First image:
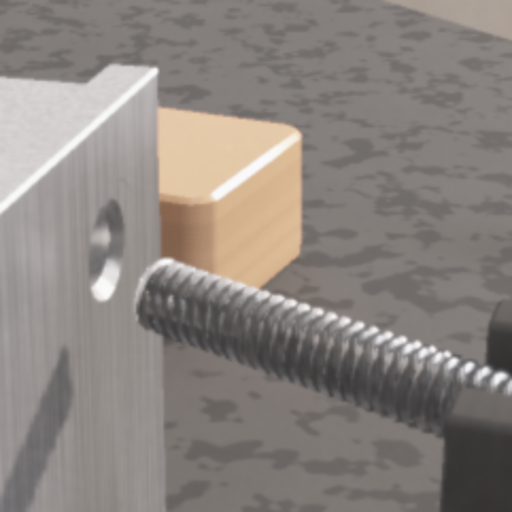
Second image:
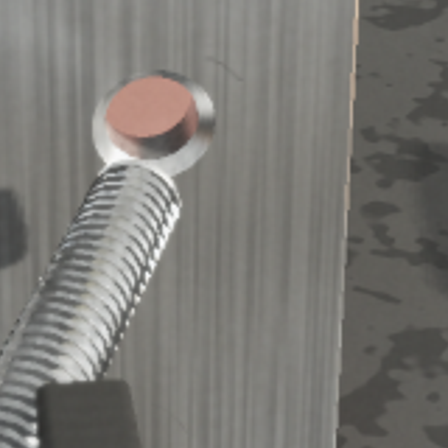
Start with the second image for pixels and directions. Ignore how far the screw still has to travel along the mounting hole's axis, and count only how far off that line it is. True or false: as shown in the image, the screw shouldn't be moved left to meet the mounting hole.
True

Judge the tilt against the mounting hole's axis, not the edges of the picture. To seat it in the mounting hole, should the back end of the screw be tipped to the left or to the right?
right

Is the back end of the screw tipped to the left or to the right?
left

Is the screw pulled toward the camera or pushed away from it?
pushed
